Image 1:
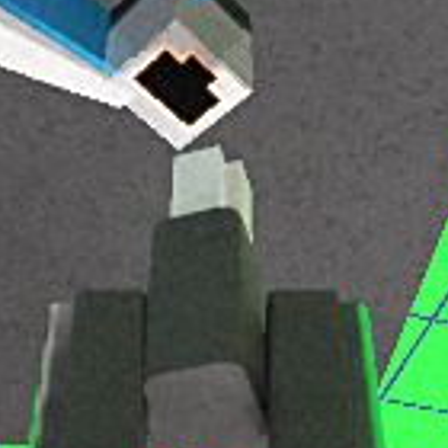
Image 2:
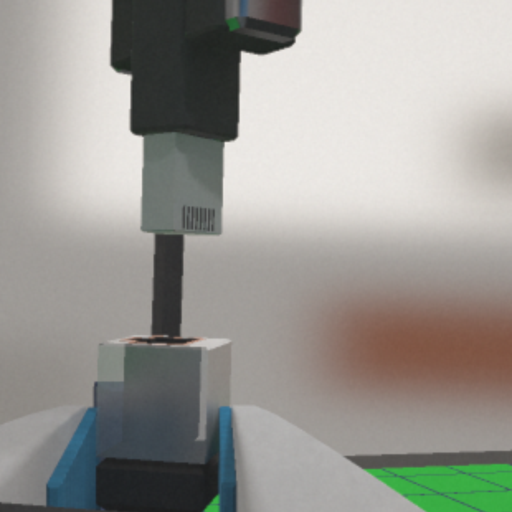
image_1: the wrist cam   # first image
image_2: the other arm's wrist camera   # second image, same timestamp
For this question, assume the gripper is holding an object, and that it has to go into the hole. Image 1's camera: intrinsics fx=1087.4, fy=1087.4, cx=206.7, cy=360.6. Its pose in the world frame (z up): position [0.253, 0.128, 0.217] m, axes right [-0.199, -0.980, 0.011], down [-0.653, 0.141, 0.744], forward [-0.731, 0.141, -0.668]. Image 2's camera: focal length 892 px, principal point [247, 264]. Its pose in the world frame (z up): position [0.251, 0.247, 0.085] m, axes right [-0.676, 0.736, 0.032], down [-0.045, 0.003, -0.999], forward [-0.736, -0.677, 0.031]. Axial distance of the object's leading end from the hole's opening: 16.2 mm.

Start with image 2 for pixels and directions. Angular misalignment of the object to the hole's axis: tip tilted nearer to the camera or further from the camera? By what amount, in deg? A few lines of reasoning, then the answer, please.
Tip at [181, 233]
30 mm back along its center line: [187, 41]
If it were straight, that would be at [187, 41]
The difference has a component of 0.0 px further from the camera
At about 1.63 px/mm, that's 0.0 / 1.63 = 0.0 mm
Its rear end leans asin(0.0 / 30) = 0° that way
So: 0 deg

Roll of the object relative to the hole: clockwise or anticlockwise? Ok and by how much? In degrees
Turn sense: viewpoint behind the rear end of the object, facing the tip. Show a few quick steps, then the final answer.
Across its tip, its midline runs from [161, 233] to [203, 233]
Matched to the hole, that would run from [154, 232] to [209, 234]
So it's rolled about 27° clockwise
So: clockwise, 27 deg

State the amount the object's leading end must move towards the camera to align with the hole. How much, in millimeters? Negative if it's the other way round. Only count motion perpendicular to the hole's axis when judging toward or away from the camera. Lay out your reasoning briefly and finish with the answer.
Image 2: tip at [181, 233], hole at [168, 340]
Image 1: tip at [208, 182], hole at [177, 89]
Let g be the gap along the axis, d the offset away from image 2's camera, and s the offset to the right in image 2
s ≈ 1.6 mm
In image 2 it looks 16.7 mm out along the axis: 1.0 g + 0.08 d = 16.7
In image 1 it looks 5.0 mm across the axis (right is positive): 0.88 d - 0.47 s = 5.0
Solving: g = 16.2 mm, d = 6.5 mm
So: 6.5

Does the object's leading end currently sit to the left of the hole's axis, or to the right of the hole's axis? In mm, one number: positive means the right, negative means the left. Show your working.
Tip at [181, 233], hole at [168, 340]
Gap along the axis ≈ 16.2 mm
Pushed straight in, it lands at [179, 337]
Its miss has a component of 10.6 px to the right
Scale that way ≈ 6.61 px/mm
Offset = 10.6 / 6.61 = 1.6 mm
So: 1.6
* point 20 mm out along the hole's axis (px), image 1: [174, 171]
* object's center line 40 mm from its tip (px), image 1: [207, 391]
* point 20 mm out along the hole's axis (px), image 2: [172, 205]
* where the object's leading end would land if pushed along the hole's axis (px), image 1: [209, 116]

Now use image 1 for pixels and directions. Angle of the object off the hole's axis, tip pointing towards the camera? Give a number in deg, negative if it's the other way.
0
